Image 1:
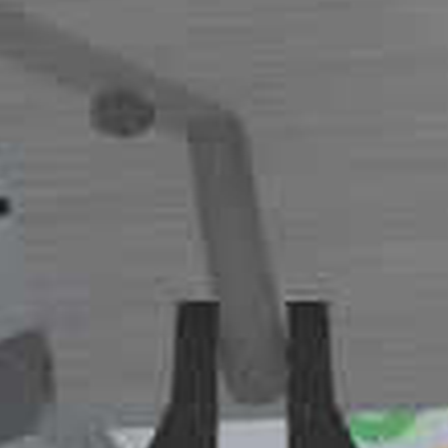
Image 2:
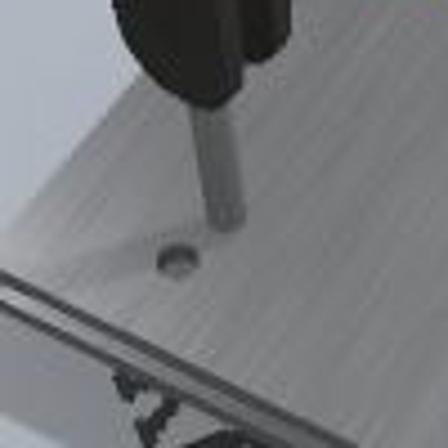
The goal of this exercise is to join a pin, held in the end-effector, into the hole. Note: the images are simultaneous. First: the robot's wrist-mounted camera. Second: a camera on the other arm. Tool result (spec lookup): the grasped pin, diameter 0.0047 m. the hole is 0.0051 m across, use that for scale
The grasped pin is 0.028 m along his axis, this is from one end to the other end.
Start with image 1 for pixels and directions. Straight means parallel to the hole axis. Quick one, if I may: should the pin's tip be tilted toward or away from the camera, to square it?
Toward

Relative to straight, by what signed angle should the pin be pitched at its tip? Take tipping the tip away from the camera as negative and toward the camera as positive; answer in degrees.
+7°

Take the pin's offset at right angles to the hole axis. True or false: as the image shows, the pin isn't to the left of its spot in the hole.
True

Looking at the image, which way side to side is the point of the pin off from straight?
Left

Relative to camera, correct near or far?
Near

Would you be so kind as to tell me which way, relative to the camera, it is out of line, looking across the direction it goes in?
Away from the camera

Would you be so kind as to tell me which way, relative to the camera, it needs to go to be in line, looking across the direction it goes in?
Toward the camera
